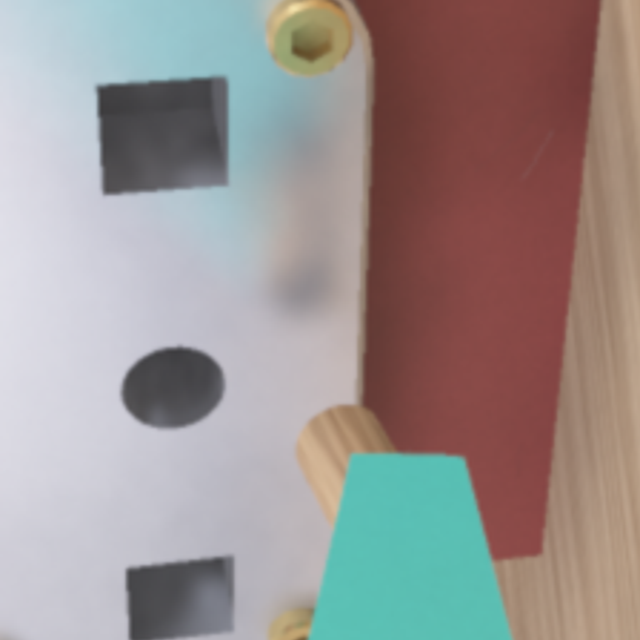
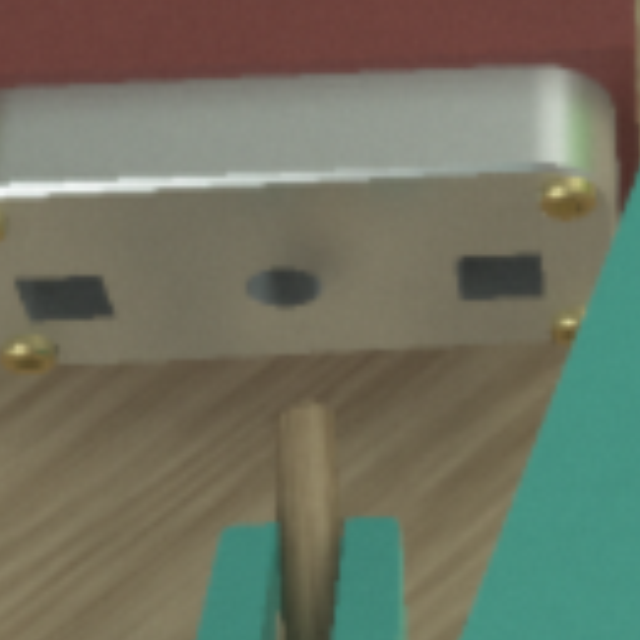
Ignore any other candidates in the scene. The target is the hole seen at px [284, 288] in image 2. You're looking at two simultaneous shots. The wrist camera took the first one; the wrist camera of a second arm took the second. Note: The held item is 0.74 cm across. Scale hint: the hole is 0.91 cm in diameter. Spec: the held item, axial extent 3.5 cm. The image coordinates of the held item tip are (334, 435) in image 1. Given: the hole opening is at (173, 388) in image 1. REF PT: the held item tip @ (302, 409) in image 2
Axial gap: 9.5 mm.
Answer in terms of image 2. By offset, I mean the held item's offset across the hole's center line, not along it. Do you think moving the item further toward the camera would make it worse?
No

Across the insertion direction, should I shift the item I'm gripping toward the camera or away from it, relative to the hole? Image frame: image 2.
I should shift it toward the camera.

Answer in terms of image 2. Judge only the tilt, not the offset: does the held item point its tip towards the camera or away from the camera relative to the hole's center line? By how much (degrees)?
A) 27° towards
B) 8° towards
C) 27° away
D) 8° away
B

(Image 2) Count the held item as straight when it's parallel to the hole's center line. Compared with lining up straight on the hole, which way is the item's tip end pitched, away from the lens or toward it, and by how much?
Toward the lens, 8°

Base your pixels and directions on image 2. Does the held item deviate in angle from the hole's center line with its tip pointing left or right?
left
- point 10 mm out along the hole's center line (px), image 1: (184, 468)
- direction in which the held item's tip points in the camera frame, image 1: [-0.33, -0.38, 0.86]
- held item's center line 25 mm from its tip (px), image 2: (314, 620)
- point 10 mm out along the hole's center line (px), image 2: (278, 364)
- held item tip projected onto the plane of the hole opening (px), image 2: (307, 338)
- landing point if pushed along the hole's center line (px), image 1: (315, 362)
